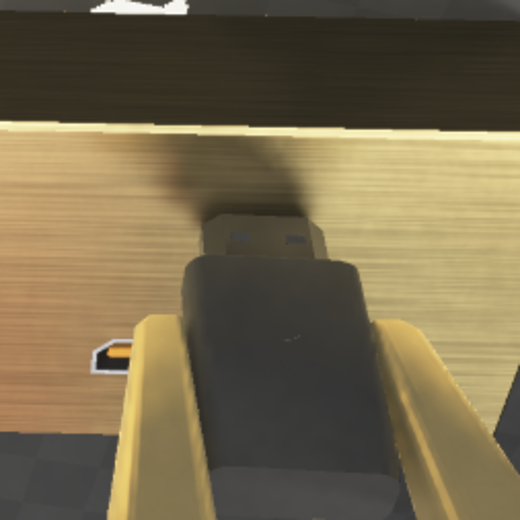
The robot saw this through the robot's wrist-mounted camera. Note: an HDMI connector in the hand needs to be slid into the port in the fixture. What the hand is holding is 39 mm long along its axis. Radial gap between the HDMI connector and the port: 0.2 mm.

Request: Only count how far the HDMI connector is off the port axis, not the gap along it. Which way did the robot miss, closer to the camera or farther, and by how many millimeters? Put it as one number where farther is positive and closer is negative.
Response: -18.4 mm

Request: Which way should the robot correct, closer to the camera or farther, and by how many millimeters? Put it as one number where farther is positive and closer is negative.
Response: +18.4 mm
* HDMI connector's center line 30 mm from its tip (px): [288, 422]
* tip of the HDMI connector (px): [261, 229]
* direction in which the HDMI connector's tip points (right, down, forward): [0.07, -0.70, 0.71]
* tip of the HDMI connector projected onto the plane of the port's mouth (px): [258, 219]

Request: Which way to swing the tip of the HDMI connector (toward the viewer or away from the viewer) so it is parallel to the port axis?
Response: away

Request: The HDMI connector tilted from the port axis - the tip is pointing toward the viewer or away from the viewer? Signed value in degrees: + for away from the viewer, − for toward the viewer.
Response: -3.7

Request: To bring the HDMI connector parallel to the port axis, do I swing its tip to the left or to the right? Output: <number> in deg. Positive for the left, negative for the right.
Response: 3.3

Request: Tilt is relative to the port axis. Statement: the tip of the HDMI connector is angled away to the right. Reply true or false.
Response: true
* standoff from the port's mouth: 2.0 mm
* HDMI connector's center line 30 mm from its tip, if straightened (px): [304, 406]
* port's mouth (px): [152, 357]
